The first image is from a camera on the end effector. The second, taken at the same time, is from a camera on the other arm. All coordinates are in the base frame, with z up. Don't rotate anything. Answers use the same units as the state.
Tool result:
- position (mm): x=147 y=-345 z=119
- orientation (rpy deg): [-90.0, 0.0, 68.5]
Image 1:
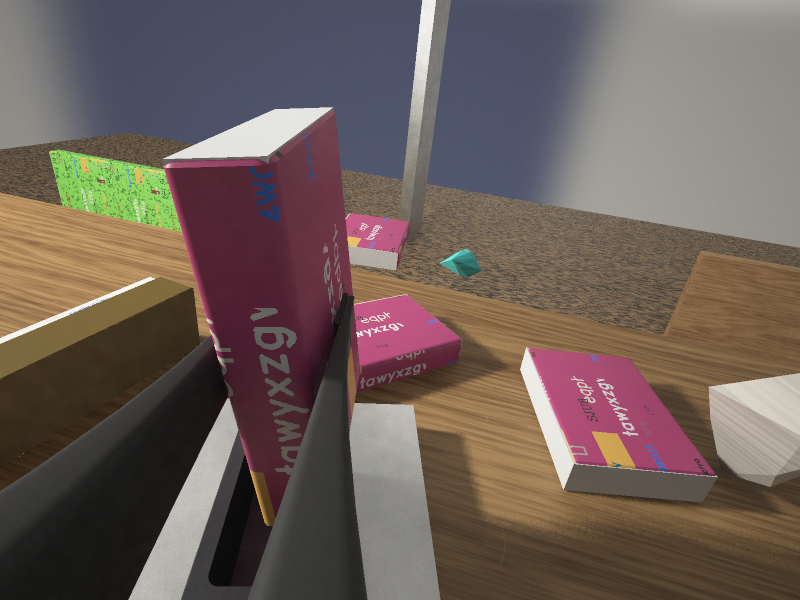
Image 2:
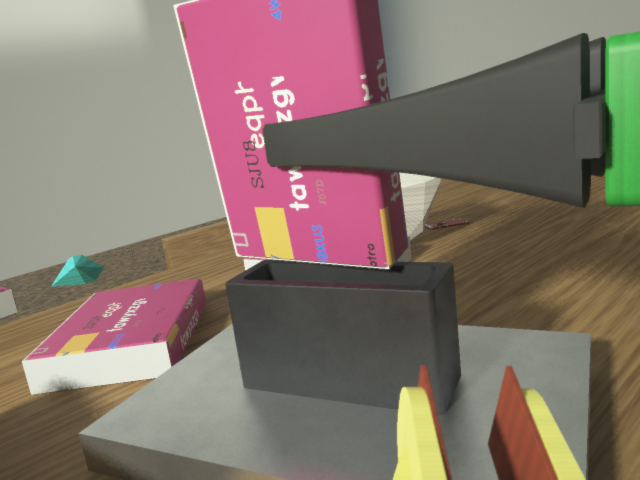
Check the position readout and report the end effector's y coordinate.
-345
